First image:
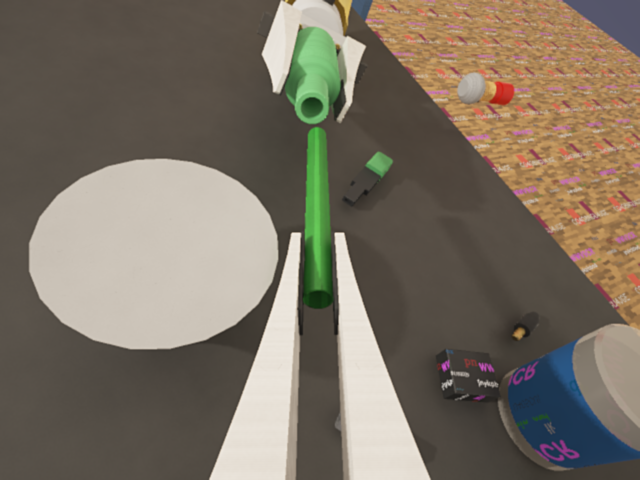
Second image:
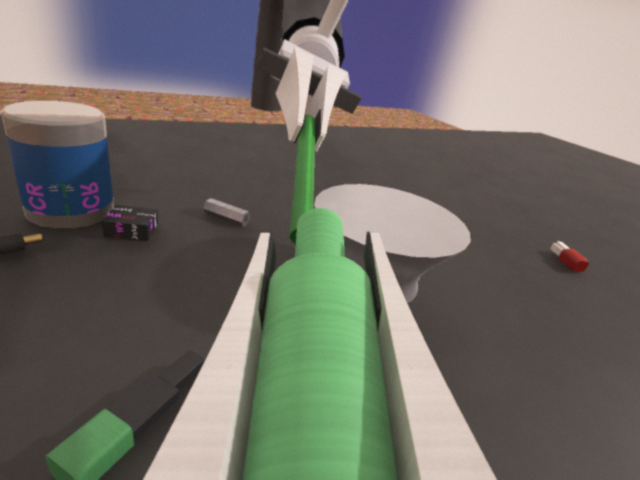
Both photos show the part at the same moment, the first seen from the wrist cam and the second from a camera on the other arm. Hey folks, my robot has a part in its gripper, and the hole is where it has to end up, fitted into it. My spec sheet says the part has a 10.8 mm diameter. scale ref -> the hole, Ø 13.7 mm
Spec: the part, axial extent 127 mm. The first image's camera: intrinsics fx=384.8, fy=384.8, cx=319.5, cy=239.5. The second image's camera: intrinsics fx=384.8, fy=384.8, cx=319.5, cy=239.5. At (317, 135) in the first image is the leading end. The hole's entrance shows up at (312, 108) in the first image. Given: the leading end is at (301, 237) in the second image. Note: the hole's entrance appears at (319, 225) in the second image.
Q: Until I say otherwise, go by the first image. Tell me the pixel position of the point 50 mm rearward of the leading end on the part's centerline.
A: (317, 181)
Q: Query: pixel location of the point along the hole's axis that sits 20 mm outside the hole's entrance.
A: (311, 123)
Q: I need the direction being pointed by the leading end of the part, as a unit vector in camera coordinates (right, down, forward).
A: [-0.01, -0.66, 0.75]
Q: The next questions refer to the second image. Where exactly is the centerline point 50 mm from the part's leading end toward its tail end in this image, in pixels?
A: (304, 179)
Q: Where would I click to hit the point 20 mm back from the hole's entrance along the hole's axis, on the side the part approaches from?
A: (319, 199)
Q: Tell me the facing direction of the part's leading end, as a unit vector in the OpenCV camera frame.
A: [0.00, 0.66, -0.75]
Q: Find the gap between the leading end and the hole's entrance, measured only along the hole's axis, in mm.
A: 6.2 mm
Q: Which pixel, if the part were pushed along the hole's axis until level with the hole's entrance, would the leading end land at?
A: (300, 245)
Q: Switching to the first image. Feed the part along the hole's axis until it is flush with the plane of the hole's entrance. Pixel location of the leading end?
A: (317, 131)
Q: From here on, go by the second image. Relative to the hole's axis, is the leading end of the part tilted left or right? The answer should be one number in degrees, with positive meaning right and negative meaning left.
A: 0
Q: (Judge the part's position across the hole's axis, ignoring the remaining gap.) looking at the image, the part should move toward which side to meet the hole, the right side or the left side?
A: the right side
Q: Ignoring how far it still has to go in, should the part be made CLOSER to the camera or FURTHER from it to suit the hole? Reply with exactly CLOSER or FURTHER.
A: CLOSER
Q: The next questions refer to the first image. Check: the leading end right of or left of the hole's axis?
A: Right
